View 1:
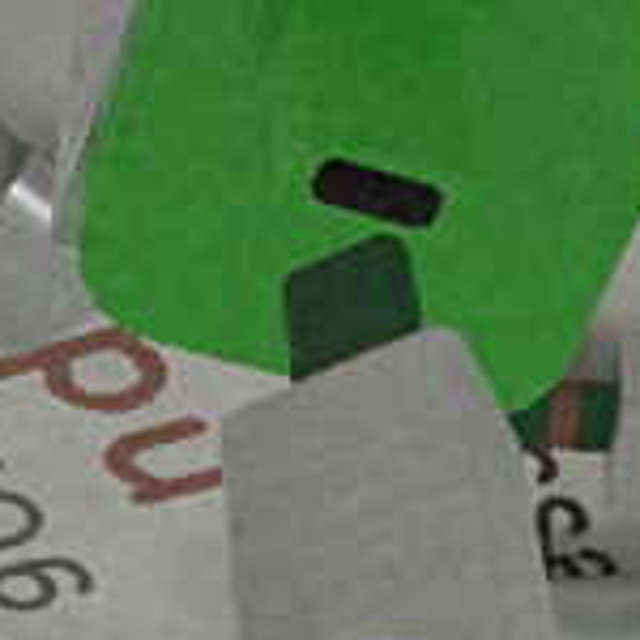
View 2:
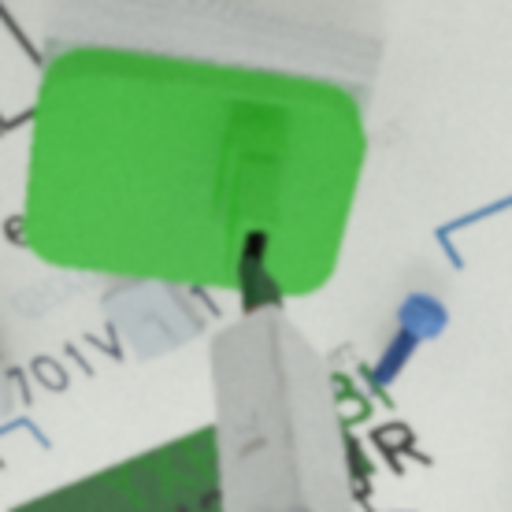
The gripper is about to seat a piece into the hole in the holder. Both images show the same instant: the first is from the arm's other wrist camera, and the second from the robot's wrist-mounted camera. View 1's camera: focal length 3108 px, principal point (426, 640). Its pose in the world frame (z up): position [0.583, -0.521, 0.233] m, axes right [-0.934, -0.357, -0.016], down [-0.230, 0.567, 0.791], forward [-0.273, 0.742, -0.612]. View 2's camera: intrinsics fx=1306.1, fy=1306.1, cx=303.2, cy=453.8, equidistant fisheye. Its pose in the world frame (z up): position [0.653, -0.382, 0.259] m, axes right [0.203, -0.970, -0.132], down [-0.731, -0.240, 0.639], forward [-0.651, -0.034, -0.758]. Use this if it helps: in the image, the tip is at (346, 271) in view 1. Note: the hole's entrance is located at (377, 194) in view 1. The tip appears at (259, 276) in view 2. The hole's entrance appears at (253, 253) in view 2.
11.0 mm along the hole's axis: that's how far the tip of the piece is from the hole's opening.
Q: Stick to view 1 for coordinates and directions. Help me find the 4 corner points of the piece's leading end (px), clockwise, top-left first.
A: (277, 277), (393, 227), (414, 265), (299, 315)

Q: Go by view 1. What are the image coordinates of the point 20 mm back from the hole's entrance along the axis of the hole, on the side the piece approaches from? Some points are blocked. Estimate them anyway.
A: (388, 364)

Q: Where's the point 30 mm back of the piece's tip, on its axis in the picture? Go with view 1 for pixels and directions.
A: (383, 538)

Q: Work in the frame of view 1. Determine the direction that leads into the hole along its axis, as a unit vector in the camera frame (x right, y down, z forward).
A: [-0.05, -0.67, 0.74]

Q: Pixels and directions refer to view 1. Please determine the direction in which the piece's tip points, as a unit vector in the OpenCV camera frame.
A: [-0.10, -0.63, 0.77]

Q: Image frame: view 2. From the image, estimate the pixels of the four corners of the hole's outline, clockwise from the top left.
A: (246, 228), (270, 231), (259, 277), (236, 274)

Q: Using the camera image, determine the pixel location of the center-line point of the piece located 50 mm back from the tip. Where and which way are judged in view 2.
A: (289, 501)

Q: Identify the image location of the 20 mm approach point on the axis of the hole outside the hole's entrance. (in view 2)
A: (255, 323)

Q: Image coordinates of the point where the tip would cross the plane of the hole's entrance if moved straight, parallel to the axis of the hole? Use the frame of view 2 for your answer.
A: (257, 240)

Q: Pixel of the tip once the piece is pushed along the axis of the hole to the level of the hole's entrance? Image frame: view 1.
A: (341, 180)

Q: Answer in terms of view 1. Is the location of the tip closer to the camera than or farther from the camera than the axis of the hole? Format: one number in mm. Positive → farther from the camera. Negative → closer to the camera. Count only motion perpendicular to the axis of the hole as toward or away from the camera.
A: -1.3

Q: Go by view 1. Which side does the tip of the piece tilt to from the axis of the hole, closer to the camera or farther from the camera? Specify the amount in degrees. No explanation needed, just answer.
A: Farther, 3°

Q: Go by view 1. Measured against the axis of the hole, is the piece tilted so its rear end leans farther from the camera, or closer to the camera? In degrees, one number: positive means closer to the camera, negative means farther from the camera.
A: 3

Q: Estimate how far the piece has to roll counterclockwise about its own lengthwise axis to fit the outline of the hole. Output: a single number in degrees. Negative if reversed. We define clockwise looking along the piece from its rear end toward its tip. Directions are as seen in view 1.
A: -44

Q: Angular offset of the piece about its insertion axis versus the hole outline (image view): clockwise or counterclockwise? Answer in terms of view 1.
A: counterclockwise

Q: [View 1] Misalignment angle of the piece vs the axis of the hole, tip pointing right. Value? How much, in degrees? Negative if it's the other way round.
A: -3

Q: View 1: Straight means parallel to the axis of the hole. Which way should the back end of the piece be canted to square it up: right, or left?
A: It should be canted left.

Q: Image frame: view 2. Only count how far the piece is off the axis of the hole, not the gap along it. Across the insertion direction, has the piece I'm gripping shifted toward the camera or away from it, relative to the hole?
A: It has shifted toward the camera.

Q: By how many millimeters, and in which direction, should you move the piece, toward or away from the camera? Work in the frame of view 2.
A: 2.7 mm away from the camera
